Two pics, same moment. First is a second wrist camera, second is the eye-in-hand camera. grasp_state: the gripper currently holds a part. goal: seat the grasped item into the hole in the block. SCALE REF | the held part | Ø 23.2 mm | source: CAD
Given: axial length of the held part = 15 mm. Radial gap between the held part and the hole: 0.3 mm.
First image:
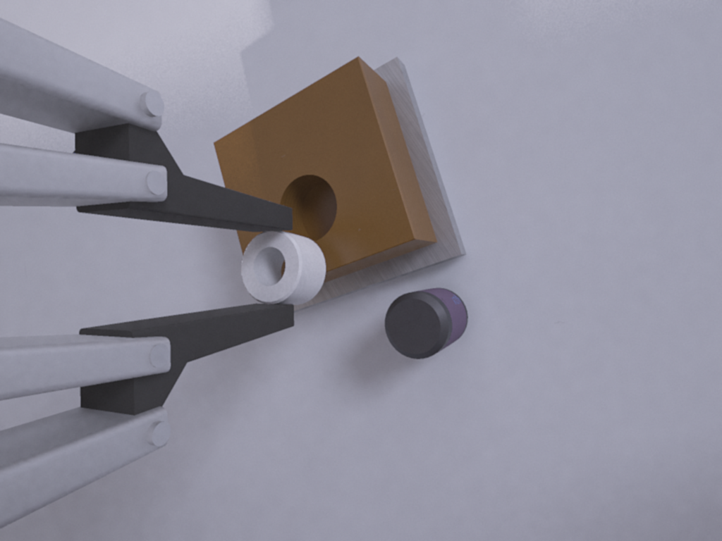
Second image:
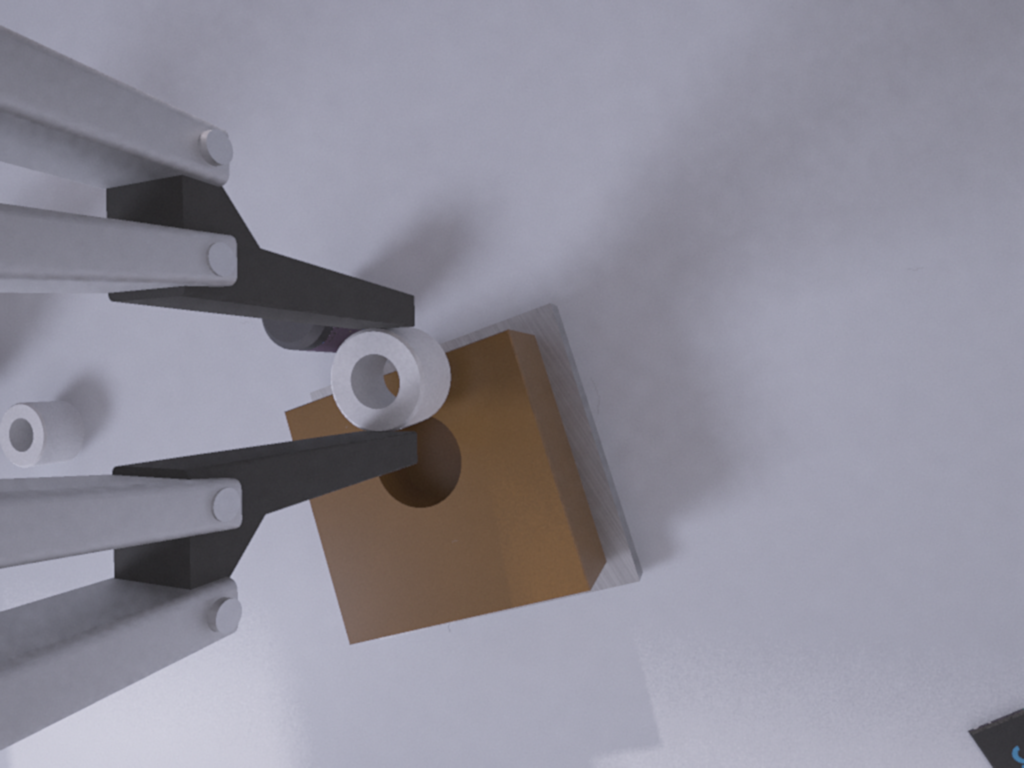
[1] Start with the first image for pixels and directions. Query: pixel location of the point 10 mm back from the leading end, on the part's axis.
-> (278, 267)

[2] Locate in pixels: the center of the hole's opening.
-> (307, 208)

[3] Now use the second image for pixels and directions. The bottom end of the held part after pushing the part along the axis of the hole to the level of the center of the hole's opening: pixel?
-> (418, 375)

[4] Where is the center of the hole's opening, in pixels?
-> (417, 460)

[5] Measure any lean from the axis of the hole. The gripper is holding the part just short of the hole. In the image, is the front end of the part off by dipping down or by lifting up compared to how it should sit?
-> up

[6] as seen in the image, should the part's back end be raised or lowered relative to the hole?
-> it should be raised.

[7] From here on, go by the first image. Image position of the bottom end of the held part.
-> (295, 270)

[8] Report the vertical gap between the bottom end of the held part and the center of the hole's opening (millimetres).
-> 6.8 mm

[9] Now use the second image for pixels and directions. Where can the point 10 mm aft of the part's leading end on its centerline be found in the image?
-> (385, 379)

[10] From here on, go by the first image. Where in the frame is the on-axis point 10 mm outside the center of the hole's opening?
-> (290, 205)

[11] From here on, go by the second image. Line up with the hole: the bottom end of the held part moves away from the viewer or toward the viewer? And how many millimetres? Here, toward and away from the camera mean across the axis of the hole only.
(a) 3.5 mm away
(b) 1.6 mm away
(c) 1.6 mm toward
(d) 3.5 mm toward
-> a

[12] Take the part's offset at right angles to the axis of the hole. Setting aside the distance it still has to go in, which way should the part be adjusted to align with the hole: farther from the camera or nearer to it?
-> Farther

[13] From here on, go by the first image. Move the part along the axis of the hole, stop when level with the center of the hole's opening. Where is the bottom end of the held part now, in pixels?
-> (306, 270)

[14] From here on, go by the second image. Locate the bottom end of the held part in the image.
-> (405, 375)

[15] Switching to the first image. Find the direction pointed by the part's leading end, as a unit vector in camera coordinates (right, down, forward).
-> [0.43, 0.08, 0.90]
